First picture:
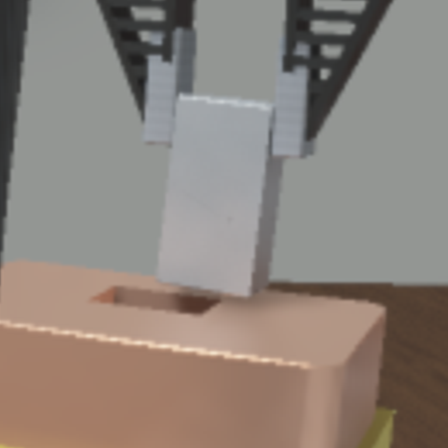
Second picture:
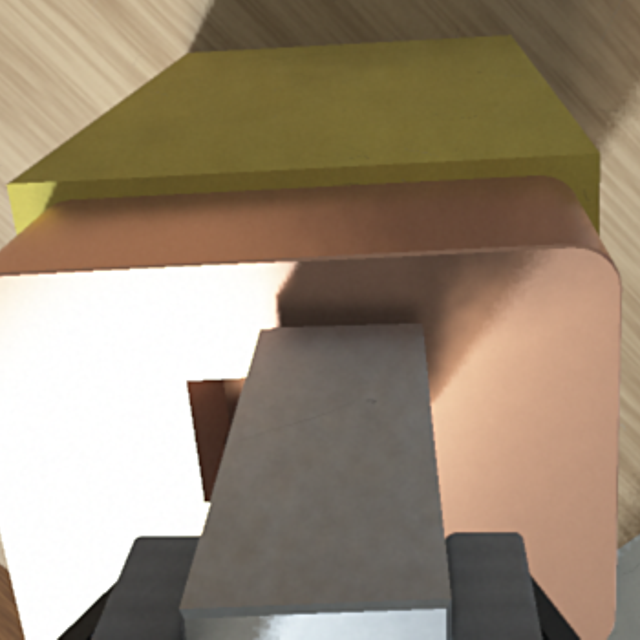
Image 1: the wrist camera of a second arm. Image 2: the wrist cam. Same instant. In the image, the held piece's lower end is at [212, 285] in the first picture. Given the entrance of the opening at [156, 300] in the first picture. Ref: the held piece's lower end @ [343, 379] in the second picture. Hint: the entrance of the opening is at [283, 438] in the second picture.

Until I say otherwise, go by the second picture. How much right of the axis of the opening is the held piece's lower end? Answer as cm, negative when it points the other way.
0.68
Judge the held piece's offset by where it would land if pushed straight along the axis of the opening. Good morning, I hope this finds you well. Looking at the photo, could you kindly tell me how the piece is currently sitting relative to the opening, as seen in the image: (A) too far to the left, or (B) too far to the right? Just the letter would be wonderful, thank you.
B
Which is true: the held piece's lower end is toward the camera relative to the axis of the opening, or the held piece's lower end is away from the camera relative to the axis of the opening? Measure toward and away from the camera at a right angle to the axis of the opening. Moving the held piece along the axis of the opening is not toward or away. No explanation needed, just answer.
toward
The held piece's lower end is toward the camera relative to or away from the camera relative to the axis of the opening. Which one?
toward
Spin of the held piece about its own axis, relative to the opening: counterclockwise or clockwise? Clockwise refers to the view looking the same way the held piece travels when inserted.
clockwise
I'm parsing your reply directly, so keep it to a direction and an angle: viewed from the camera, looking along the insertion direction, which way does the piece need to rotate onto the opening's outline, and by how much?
counterclockwise 2.4°
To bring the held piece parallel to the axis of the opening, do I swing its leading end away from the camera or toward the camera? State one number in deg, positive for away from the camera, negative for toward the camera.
-1.5
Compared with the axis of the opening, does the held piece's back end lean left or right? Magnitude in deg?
right, 1.6°
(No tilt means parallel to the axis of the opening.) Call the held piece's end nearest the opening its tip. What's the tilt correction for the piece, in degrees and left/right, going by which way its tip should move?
1.6° right
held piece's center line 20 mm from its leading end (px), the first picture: [223, 196]
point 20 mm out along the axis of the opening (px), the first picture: [163, 209]
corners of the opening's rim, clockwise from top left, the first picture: [86, 300], [115, 285], [224, 299], [201, 315]
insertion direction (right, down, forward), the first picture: [-0.06, 1.00, 0.05]
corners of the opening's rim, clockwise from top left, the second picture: [184, 379], [367, 371], [377, 495], [203, 502]
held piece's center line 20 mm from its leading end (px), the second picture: [334, 491]
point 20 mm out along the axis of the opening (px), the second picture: [256, 559]
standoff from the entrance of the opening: 0.26 cm
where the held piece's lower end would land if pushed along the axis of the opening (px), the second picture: [344, 367]
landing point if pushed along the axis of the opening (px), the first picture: [211, 297]
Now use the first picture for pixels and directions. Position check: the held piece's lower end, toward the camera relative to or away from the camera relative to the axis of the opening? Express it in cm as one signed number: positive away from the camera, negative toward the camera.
0.84
